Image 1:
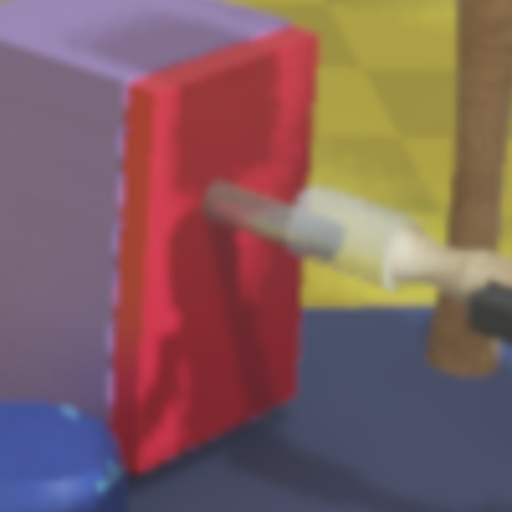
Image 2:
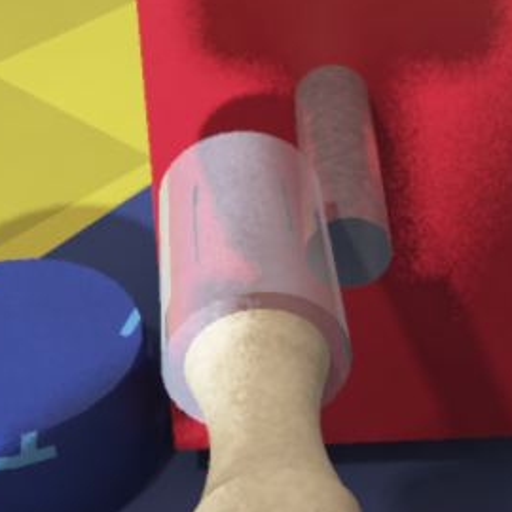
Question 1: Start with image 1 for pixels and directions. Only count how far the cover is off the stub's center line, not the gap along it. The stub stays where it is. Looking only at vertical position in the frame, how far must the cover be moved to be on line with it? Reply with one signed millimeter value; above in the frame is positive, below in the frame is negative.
-2.3 mm

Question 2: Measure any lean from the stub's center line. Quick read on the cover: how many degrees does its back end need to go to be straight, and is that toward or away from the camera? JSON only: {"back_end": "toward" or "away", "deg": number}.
{"back_end": "toward", "deg": 4}

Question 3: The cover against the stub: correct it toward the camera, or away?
away

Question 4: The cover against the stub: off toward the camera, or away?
toward the camera
